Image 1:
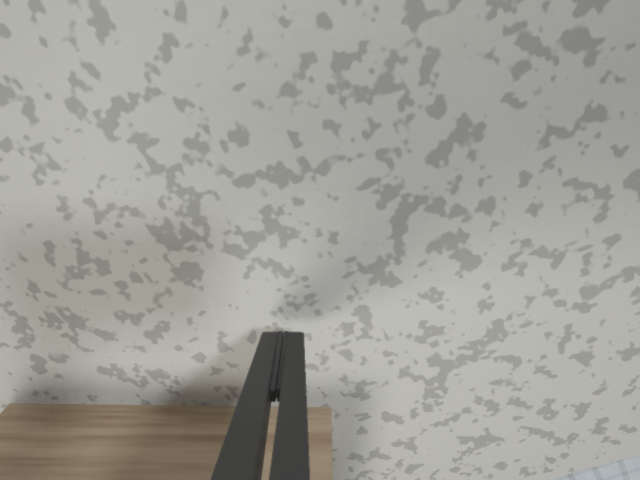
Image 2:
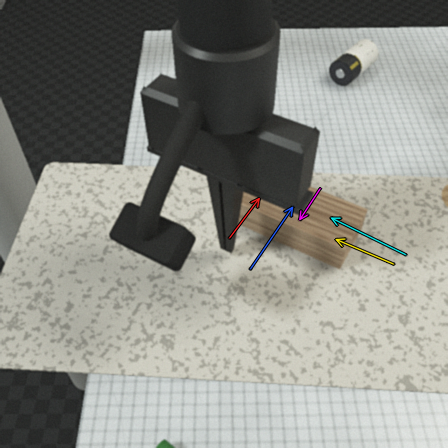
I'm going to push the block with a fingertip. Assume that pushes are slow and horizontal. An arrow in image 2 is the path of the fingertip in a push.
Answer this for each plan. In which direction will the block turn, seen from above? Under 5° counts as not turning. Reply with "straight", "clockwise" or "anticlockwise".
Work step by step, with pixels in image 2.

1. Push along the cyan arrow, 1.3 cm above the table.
Center of mass: (298, 215)
Path: (405, 254) to (331, 218)
Looking along the push, its line passes 1.6 cm right of the center of mass.
Pushing on the right turns it counterclockwise.
Answer: anticlockwise
